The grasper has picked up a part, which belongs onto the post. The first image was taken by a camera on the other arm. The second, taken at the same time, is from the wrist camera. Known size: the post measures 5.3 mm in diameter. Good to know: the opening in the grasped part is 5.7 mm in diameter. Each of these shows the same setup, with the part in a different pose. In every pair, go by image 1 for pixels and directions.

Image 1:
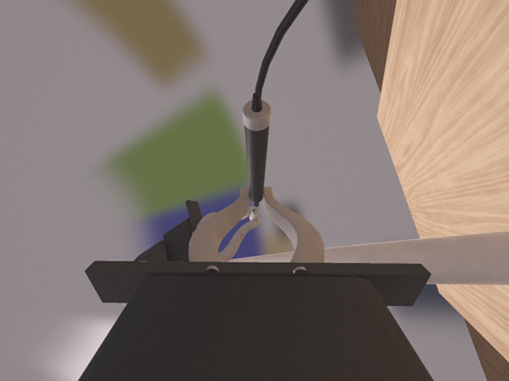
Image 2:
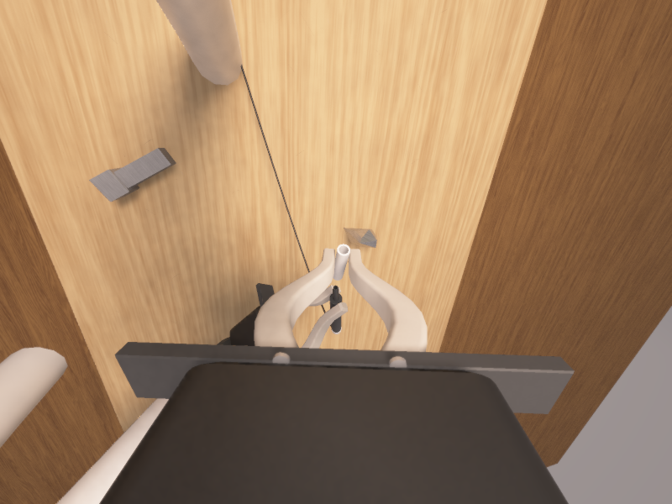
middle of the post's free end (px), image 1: (256, 205)
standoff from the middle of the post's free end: 21 mm

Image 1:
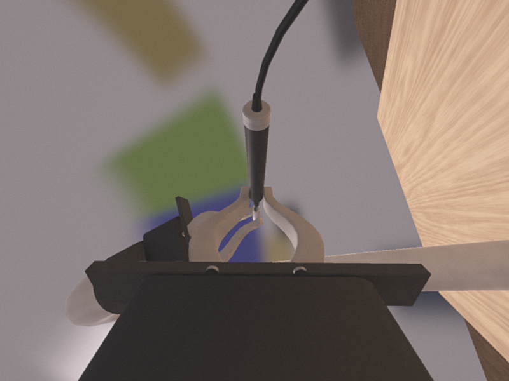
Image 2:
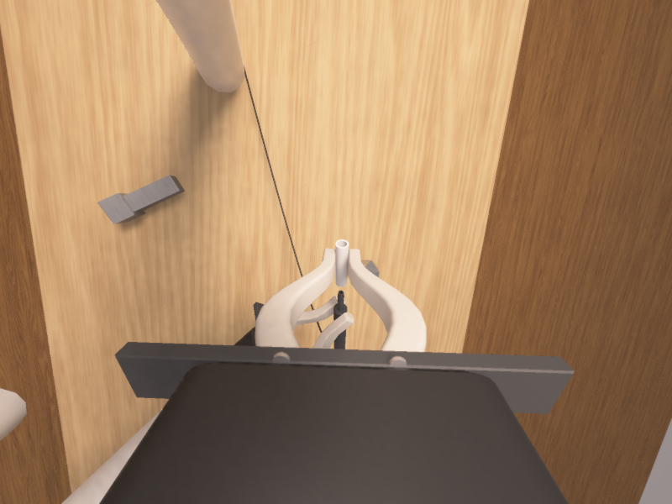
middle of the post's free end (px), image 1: (256, 205)
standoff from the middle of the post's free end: 11 mm

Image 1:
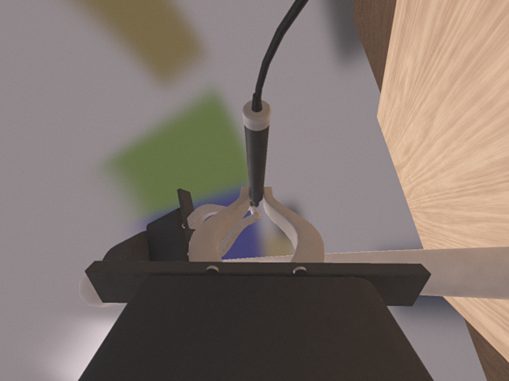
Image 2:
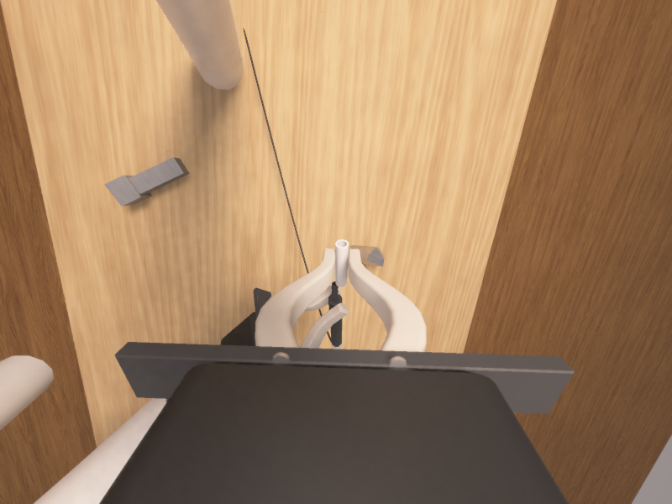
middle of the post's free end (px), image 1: (256, 205)
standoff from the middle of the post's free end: 5 mm

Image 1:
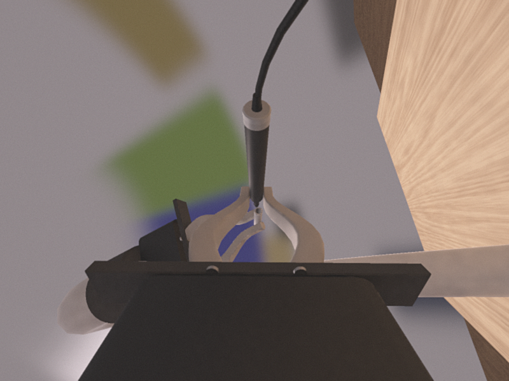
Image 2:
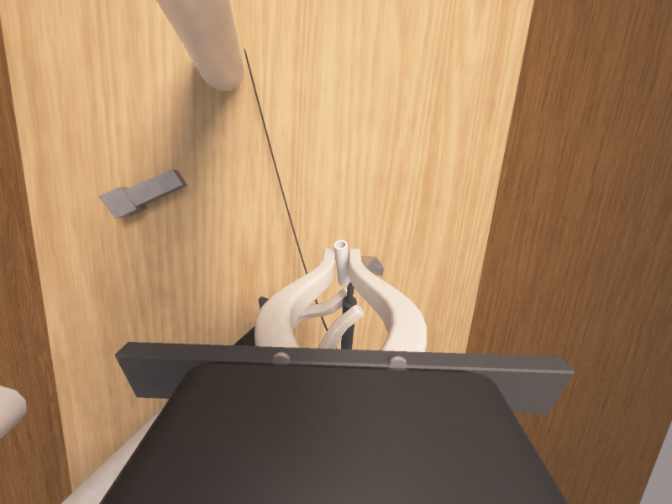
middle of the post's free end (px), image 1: (256, 205)
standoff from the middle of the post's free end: 3 mm

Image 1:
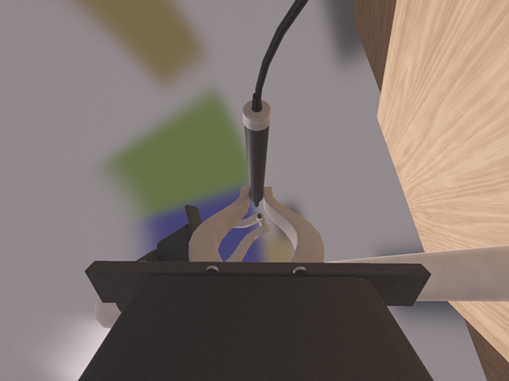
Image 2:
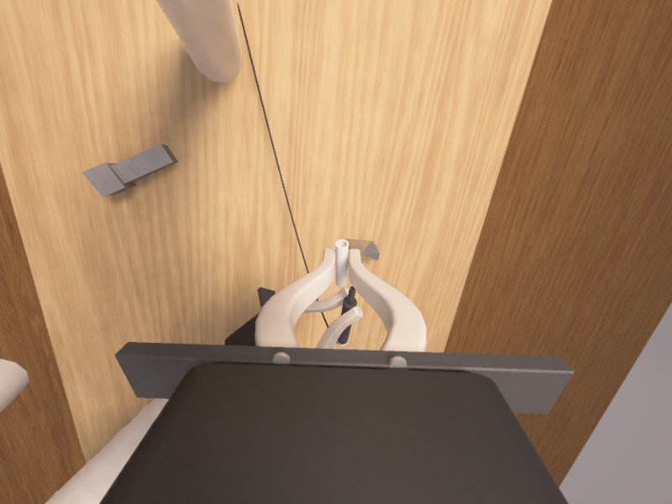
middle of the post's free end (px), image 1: (256, 205)
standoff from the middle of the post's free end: 7 mm
